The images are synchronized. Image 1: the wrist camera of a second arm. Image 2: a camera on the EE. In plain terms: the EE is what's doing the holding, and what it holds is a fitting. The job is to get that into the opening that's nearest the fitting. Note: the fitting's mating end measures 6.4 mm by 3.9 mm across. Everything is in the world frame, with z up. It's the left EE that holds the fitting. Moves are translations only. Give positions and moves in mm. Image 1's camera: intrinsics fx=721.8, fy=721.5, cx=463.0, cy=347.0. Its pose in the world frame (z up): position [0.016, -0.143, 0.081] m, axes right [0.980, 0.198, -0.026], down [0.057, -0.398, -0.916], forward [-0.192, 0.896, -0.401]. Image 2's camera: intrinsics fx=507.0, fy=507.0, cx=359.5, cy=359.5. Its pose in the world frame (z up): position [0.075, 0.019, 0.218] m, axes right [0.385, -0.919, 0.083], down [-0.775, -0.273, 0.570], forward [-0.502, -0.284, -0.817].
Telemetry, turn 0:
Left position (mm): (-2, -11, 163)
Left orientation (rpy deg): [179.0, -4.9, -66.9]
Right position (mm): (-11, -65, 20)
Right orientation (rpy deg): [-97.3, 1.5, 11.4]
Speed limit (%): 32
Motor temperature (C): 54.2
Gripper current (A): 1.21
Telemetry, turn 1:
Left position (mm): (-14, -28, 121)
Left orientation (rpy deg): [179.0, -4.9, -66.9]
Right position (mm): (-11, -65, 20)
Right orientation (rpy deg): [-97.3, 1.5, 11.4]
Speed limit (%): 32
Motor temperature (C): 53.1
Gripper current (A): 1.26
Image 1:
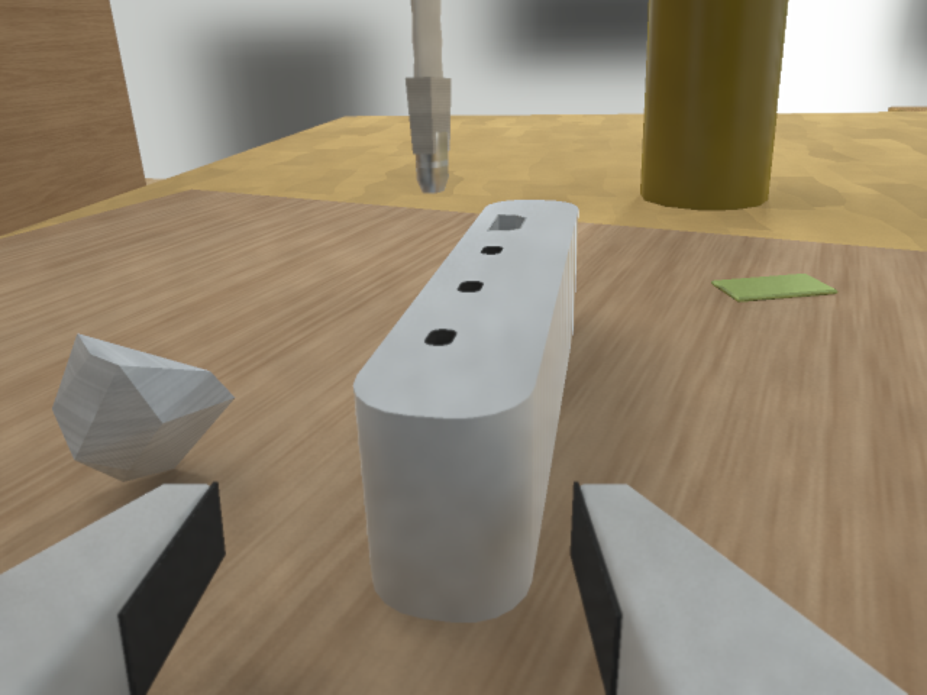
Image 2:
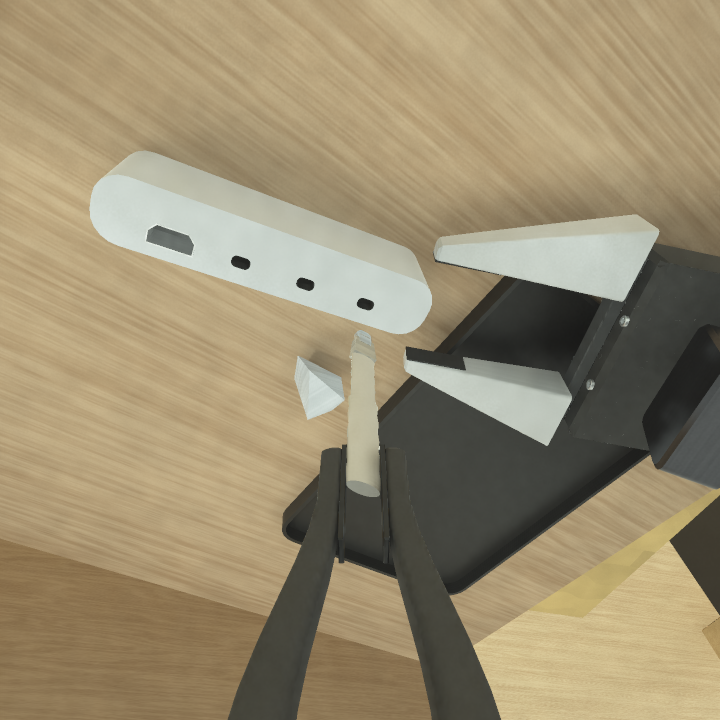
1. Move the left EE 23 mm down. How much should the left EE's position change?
(0, 0, -23)
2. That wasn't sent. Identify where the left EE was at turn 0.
(-2, -11, 163)
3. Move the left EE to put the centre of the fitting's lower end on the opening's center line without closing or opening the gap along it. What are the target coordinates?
(-13, -31, 121)
